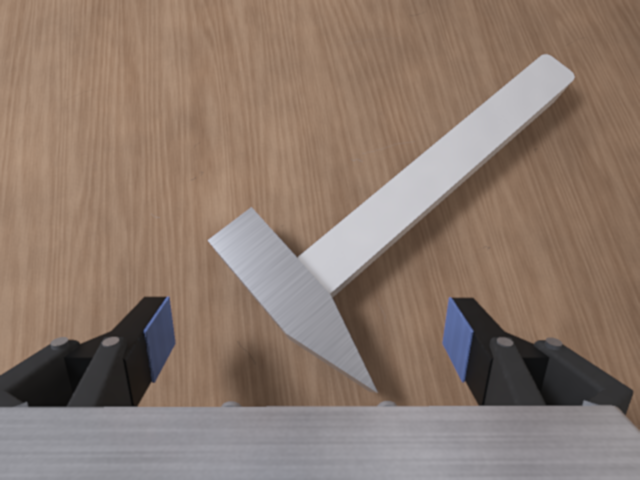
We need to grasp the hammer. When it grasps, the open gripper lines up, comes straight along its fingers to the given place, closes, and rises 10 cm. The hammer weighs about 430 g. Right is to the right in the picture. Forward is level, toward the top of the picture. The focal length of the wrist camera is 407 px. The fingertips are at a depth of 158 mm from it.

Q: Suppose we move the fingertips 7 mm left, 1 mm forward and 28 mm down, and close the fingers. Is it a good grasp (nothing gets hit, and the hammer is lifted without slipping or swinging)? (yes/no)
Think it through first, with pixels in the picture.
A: Open fingertips: (177, 326) and (410, 327)
Their height above the table: 13 mm
Way in: clear.
The fingers overlap it by 25 mm from their tips.
Width at the pads: 38 mm
Once gripped, the pads press on it about 10° from head-on.
Weight: about 430 g
Center of mass: (306, 276)
The pads can hold that.
Answer: yes
